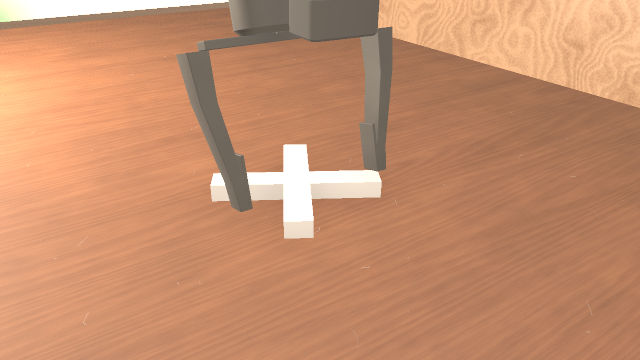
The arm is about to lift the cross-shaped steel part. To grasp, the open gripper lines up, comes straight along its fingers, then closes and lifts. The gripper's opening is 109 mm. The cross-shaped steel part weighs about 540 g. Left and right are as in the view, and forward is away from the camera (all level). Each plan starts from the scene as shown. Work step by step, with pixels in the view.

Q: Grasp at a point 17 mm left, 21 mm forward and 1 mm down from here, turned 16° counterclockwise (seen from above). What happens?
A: Open fingertips: [239, 200] and [336, 154]
Their height above the table: 14 mm
Way in: clear.
The fingers overlap it by 2 mm from their tips.
They meet a corner or a slope.
That's too steep for friction to hold.
Answer: It slips out of the fingers as they lift.

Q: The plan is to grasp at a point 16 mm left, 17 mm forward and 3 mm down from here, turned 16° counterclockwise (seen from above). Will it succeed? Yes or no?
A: Open fingertips: [241, 205] and [338, 157]
Their height above the table: 13 mm
Way in: clear.
The fingers overlap it by 4 mm from their tips.
They meet a corner or a slope.
That's too steep for friction to hold.
Answer: No

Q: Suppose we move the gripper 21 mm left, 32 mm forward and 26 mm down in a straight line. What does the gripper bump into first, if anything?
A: Path of the gripper's tip: [313, 186] to [288, 195]
Height above the table: 15 mm to -10 mm
After 3 mm, a finger hits the cross-shaped steel part at [368, 170].
Answer: The cross-shaped steel part
